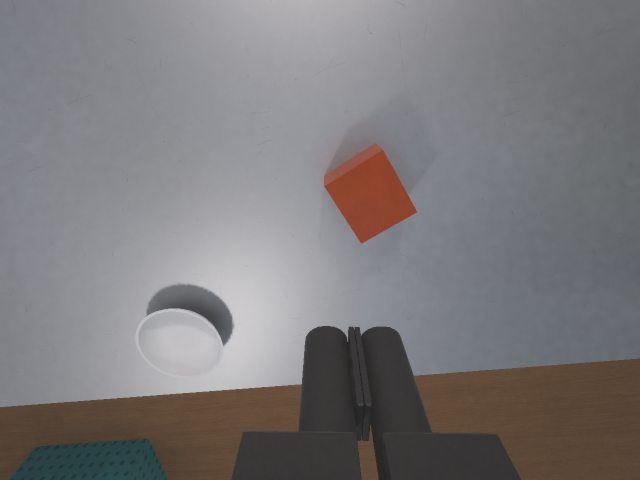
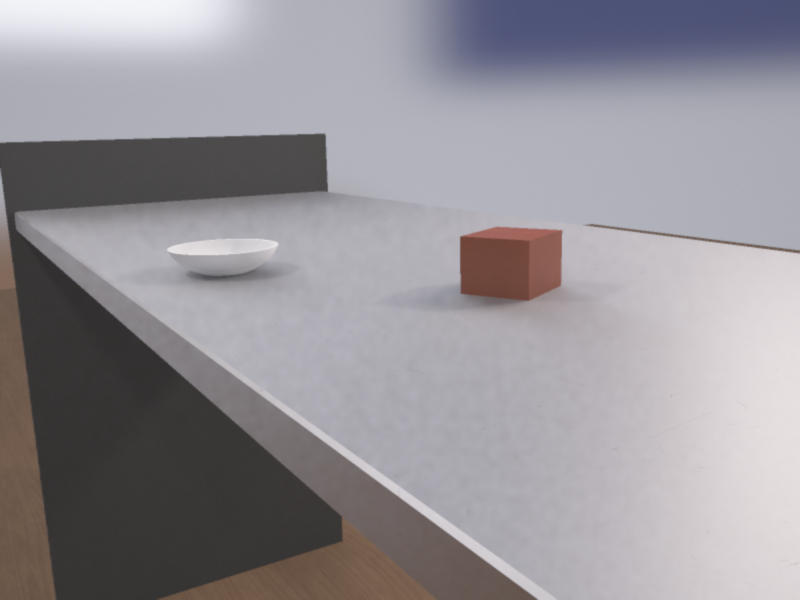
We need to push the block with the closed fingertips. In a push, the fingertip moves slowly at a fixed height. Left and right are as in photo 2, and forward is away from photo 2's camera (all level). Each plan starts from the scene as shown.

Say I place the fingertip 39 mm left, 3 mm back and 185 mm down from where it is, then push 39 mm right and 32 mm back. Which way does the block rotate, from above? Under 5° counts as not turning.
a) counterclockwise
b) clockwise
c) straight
a

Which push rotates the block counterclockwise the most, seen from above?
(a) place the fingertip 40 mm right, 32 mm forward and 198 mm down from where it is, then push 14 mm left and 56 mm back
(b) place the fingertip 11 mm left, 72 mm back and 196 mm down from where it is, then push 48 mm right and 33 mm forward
(b)

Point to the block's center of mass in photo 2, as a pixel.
[511, 261]

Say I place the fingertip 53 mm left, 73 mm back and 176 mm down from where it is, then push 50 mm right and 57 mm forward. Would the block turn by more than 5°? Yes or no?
Yes

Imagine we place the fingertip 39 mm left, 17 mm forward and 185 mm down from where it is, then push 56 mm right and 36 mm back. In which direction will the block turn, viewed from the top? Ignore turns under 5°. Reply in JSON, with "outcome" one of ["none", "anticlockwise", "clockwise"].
{"outcome": "clockwise"}

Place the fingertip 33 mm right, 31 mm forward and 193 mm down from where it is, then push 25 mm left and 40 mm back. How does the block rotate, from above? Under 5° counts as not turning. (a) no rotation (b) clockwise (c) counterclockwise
c

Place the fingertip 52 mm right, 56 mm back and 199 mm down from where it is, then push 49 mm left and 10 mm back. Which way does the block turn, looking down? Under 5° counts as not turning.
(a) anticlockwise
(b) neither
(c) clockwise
c

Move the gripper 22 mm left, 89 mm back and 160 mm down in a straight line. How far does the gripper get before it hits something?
All the way
